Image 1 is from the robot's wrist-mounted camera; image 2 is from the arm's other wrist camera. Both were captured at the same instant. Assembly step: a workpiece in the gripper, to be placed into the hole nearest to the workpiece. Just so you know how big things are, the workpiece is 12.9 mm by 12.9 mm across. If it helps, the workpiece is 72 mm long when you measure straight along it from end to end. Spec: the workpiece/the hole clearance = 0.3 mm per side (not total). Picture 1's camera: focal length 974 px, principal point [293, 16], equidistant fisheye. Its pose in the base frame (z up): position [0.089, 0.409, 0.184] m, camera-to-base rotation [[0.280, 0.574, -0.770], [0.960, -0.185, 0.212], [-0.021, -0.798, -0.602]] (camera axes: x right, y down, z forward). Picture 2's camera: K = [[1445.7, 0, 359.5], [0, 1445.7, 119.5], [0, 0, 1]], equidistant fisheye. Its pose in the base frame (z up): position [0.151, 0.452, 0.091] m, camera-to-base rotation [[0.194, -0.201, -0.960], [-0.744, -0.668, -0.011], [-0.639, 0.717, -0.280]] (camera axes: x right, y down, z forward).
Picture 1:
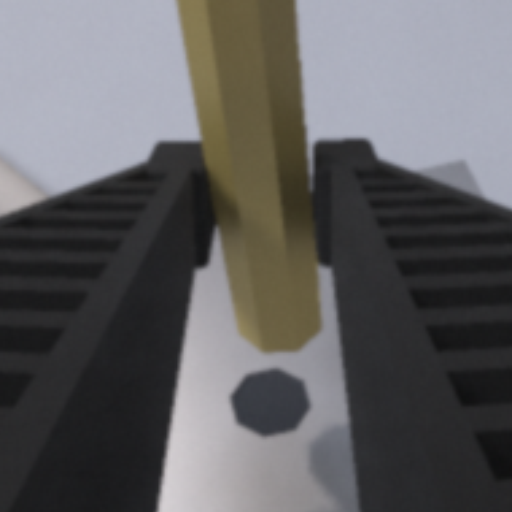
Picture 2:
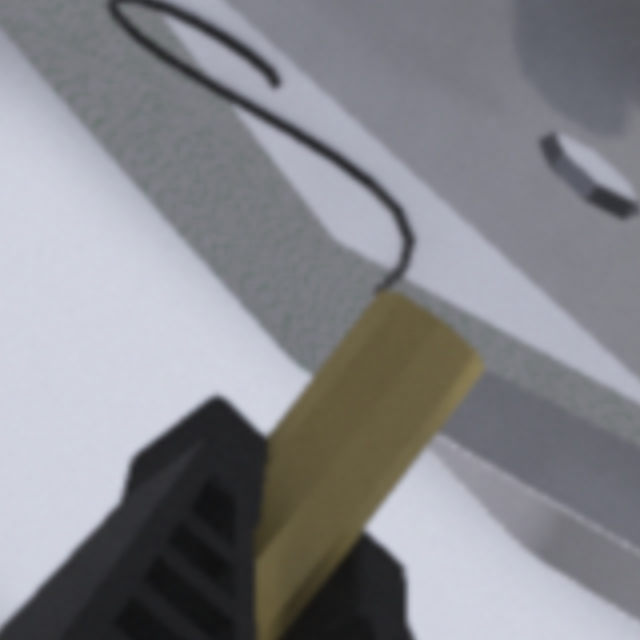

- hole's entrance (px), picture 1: [270, 401]
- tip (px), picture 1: [280, 317]
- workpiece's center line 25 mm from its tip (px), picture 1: [265, 213]
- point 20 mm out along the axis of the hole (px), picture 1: [265, 338]
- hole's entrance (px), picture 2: [588, 176]
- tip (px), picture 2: [433, 329]
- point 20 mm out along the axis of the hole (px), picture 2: [477, 313]
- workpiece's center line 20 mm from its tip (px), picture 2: [318, 479]
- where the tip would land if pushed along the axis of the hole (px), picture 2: [571, 161]
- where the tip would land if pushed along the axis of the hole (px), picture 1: [284, 397]

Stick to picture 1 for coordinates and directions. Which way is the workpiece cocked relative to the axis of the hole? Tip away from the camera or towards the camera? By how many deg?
0°

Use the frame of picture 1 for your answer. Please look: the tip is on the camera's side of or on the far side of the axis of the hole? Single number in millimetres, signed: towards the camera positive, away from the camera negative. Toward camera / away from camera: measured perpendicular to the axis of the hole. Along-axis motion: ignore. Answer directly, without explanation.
-1

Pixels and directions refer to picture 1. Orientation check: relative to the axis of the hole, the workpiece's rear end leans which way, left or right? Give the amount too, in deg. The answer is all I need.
3° left

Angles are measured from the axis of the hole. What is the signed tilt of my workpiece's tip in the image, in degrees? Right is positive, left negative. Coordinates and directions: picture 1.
3°
